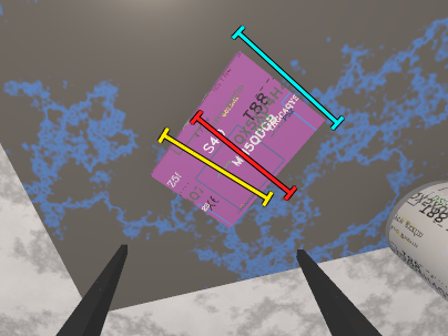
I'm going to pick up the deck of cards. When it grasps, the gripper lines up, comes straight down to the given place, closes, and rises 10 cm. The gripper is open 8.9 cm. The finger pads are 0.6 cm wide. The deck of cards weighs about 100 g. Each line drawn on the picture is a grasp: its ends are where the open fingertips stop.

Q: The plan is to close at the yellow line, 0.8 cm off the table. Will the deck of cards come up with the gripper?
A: Yes.
